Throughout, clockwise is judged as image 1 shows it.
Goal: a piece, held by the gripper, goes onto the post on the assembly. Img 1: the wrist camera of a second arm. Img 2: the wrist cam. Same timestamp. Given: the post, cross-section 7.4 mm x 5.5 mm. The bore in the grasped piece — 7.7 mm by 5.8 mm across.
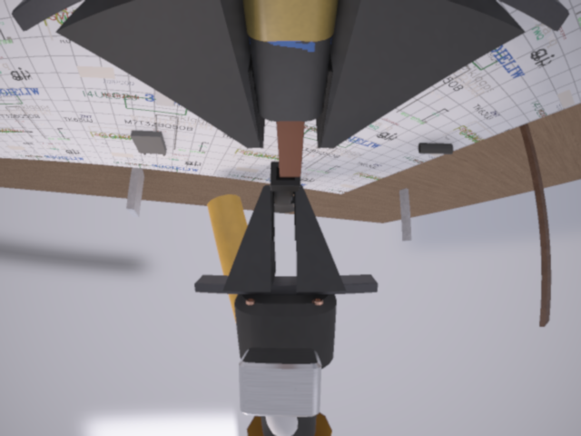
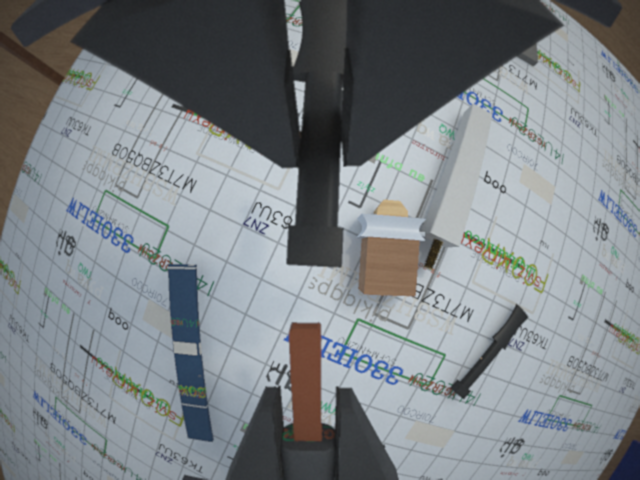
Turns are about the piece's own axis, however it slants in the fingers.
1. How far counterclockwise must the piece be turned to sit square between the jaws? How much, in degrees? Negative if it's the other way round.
1
